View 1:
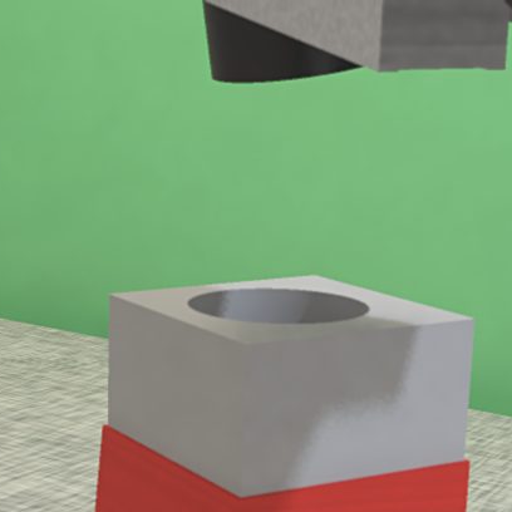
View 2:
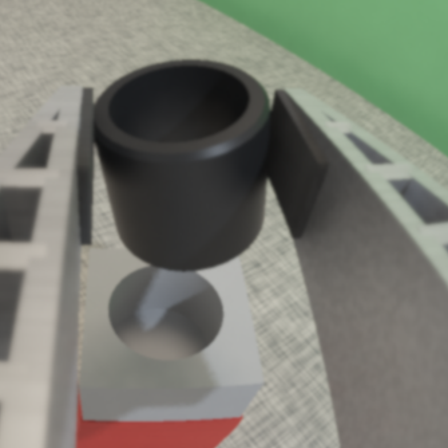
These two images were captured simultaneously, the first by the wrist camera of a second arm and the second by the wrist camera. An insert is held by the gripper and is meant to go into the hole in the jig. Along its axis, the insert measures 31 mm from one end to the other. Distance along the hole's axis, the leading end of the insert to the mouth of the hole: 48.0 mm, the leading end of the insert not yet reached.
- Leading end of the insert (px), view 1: (302, 64)
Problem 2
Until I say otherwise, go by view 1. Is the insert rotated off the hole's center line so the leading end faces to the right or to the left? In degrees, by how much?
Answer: Right, 8°
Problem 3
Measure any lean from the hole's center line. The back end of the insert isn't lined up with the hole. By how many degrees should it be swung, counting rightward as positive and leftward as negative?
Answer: +8°
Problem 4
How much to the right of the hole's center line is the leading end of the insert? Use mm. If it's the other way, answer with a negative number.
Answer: 3
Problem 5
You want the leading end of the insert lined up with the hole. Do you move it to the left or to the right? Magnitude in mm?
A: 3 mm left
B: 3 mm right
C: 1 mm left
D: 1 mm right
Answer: A
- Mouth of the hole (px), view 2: (166, 309)
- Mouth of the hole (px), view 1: (277, 305)
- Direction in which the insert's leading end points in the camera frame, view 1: [0.16, 0.93, 0.33]
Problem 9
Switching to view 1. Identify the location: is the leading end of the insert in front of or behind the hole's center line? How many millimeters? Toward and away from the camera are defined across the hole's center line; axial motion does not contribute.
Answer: In front, 3 mm
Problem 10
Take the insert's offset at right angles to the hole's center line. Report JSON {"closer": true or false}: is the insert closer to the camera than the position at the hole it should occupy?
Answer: {"closer": true}
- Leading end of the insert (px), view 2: (189, 211)
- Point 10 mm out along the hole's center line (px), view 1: (279, 256)
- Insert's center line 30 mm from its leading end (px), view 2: (178, 101)
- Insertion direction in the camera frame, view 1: [0.00, 0.97, 0.25]
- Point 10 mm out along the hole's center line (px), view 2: (169, 291)
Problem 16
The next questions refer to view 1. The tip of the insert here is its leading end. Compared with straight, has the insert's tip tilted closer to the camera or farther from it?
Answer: Farther from the camera.
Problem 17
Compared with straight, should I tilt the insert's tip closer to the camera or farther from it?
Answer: Closer to the camera.
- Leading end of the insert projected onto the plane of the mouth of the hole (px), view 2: (168, 320)
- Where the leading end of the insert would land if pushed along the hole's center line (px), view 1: (292, 308)
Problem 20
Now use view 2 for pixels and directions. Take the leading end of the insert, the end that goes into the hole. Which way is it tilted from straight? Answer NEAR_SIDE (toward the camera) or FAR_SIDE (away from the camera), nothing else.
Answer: FAR_SIDE
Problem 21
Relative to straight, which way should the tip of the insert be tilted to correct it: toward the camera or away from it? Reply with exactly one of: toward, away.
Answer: toward
